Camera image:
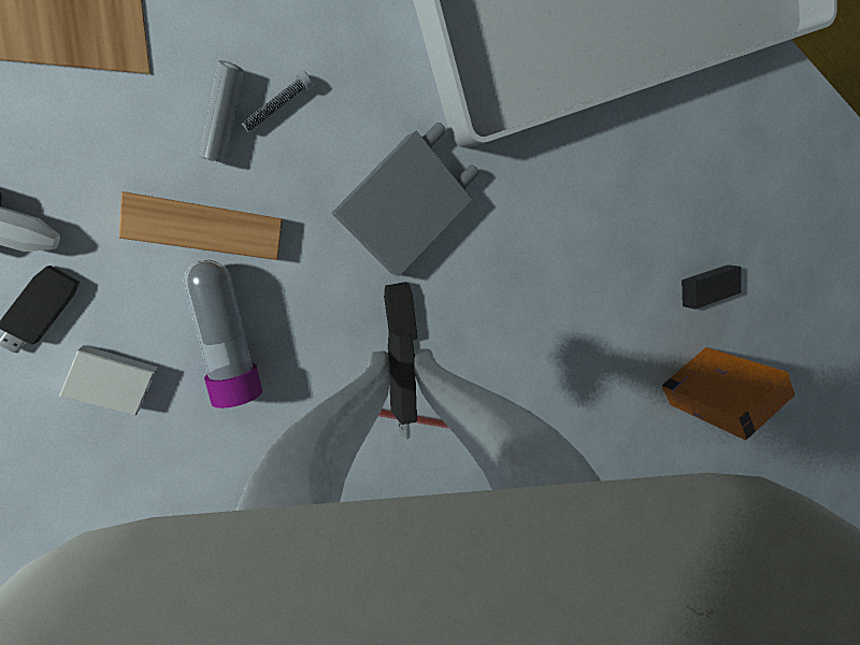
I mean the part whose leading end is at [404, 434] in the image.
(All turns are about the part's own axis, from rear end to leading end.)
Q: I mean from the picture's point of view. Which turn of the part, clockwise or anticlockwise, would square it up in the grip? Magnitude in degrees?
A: clockwise, 14°
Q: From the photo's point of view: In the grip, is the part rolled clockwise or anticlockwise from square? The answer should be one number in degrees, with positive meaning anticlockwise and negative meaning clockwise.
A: 14
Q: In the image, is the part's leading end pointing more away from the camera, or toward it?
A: away
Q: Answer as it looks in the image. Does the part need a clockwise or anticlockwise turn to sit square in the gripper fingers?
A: clockwise
